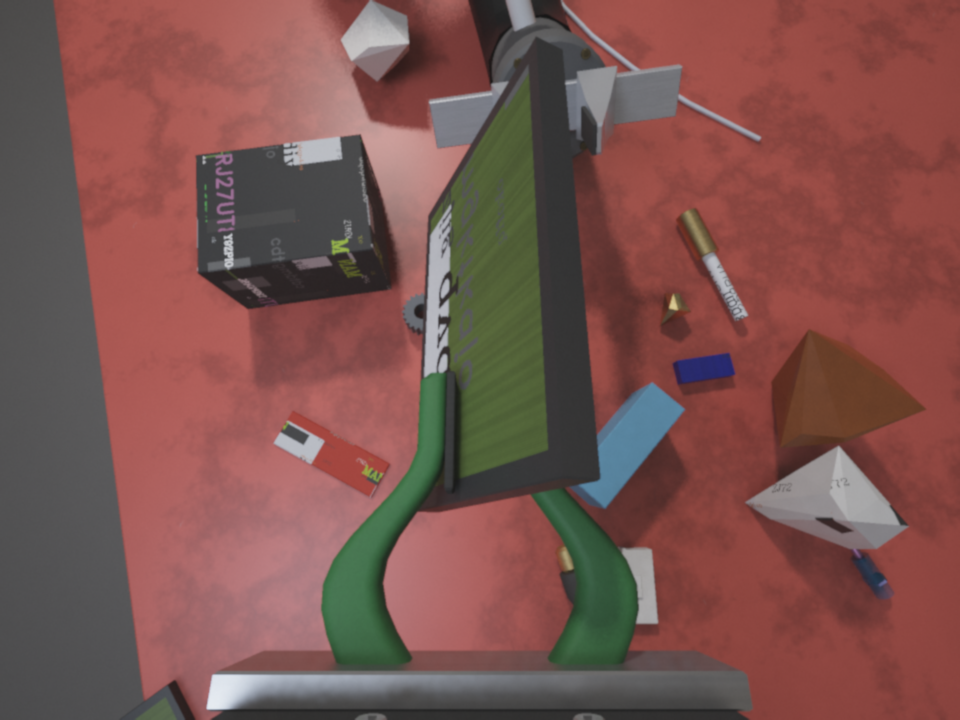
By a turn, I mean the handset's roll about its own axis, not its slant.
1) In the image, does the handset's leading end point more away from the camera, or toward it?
away

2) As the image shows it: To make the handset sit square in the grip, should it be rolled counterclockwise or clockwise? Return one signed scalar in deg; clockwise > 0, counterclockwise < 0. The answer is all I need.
-26

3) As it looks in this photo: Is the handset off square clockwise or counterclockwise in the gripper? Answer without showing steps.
clockwise
